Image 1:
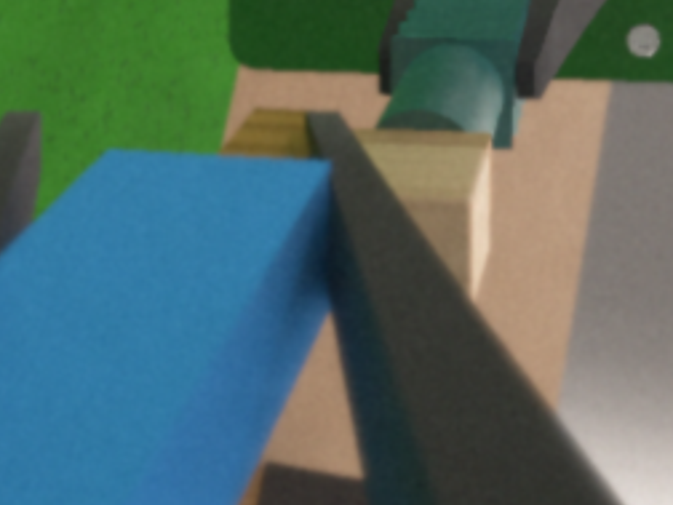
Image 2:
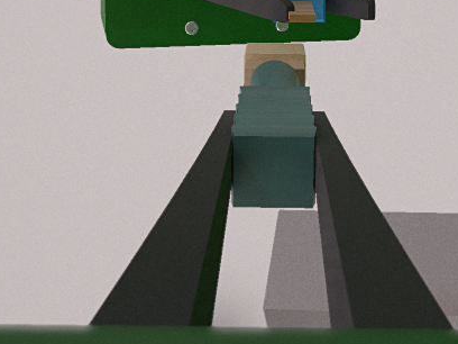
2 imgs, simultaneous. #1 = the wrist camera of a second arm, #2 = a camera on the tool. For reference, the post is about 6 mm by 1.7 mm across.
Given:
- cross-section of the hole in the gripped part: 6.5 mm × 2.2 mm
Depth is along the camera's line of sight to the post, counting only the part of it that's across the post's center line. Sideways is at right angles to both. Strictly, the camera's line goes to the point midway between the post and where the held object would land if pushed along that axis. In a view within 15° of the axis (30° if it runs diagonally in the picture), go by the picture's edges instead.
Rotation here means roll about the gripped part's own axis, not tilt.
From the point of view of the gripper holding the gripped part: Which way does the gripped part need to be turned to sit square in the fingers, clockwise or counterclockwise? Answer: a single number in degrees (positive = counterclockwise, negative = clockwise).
0
